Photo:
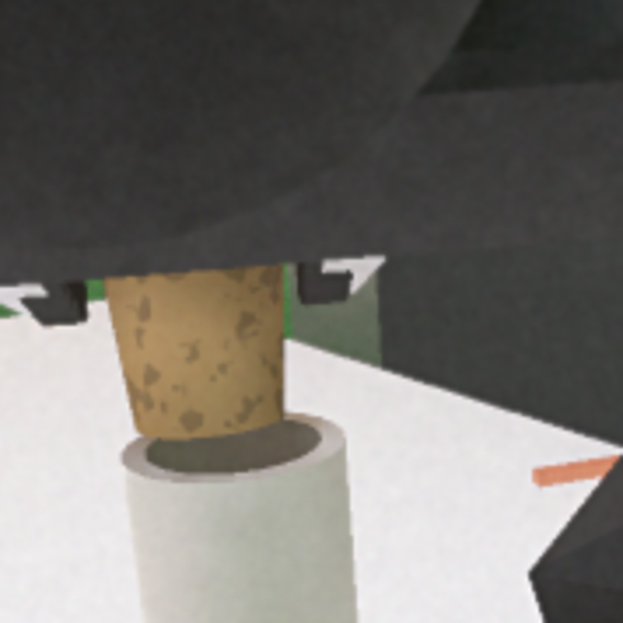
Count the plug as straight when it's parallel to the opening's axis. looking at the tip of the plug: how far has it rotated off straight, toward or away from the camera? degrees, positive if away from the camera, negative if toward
-5°

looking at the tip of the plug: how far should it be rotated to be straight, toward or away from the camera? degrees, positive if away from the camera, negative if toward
+5°

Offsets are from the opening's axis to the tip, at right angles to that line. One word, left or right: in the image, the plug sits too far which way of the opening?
left

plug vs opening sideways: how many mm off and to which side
2.7 mm, left

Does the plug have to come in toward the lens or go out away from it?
in
